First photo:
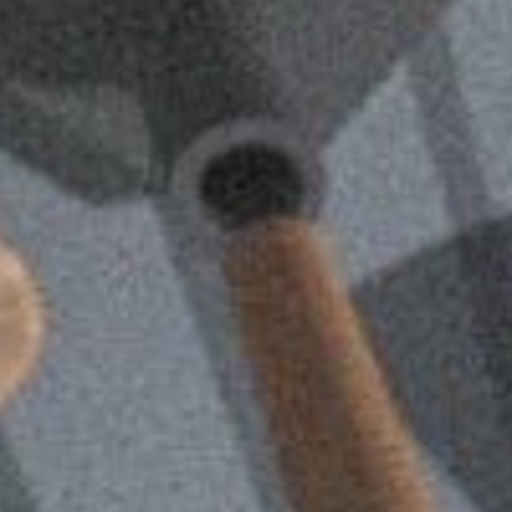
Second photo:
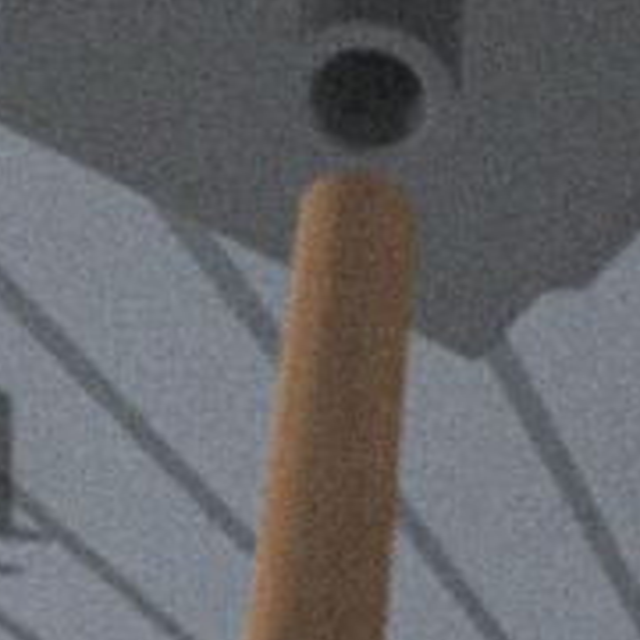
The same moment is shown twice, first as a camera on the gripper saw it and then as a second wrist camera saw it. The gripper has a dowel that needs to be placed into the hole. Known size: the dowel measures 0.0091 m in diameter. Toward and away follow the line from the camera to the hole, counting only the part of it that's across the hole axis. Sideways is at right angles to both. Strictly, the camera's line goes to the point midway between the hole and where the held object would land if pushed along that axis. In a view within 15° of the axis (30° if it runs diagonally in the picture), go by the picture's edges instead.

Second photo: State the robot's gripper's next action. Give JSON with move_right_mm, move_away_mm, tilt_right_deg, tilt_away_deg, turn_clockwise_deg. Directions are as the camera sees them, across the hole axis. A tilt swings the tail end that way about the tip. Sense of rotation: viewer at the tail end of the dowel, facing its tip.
{"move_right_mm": 0.0, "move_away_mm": 0.0, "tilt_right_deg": 0, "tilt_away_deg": 0, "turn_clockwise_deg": 0}
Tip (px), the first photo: (273, 264)
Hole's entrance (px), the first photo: (247, 193)
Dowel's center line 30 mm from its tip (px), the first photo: (344, 468)
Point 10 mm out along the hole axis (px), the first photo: (266, 245)
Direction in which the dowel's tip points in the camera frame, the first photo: [0.00, -0.53, 0.85]
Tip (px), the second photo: (358, 218)
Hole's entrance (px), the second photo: (370, 104)
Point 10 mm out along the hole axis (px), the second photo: (362, 188)
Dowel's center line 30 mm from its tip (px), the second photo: (326, 528)
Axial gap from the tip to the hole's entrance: 13 mm
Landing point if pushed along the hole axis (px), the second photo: (370, 104)
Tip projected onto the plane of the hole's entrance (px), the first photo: (247, 193)
